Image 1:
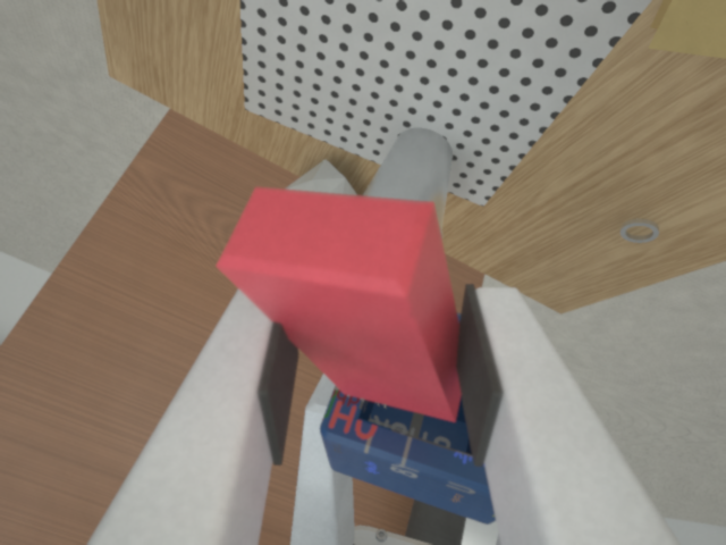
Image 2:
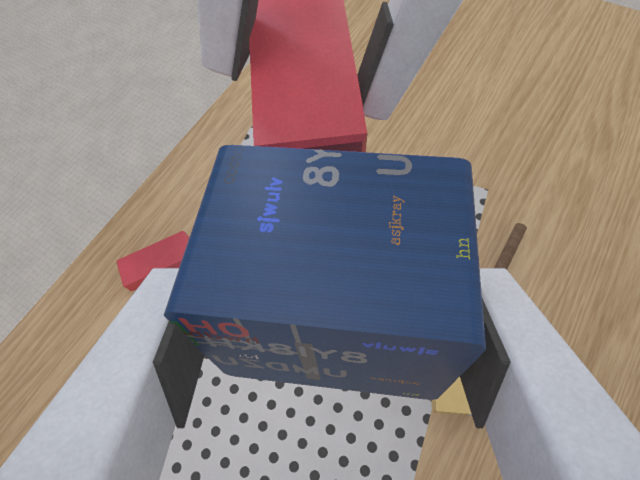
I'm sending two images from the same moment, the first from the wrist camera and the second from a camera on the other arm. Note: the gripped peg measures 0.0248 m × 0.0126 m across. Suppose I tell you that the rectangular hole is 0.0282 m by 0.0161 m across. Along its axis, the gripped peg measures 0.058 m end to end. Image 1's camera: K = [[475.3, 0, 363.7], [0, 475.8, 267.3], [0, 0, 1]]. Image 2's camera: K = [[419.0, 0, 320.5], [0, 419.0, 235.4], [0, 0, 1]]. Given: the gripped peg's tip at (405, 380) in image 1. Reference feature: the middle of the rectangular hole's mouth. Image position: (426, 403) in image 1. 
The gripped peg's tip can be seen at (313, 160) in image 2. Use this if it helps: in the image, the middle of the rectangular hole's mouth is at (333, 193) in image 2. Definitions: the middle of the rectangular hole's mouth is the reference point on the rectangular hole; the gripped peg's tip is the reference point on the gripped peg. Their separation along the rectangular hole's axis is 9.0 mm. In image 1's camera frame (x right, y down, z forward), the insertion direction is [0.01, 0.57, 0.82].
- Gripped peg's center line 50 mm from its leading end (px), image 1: (339, 265)
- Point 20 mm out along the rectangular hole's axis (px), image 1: (436, 369)
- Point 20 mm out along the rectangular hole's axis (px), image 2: (342, 126)
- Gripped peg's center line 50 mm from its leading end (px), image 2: (296, 10)
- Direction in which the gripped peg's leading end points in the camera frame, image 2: [0.10, 0.91, -0.41]
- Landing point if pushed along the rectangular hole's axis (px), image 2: (307, 192)
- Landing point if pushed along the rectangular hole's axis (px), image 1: (403, 394)
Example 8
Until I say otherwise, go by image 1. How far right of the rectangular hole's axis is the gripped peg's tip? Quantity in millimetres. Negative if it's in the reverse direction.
-5.7
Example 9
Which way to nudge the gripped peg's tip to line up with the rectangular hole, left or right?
Right
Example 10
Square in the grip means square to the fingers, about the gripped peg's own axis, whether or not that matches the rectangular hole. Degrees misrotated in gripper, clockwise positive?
+17°
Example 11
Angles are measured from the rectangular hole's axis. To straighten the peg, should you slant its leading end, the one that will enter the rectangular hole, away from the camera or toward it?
toward
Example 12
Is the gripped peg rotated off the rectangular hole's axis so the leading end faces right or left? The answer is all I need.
Right
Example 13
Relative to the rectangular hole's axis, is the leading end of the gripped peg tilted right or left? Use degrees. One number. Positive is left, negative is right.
-13
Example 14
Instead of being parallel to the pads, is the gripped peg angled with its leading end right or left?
Right
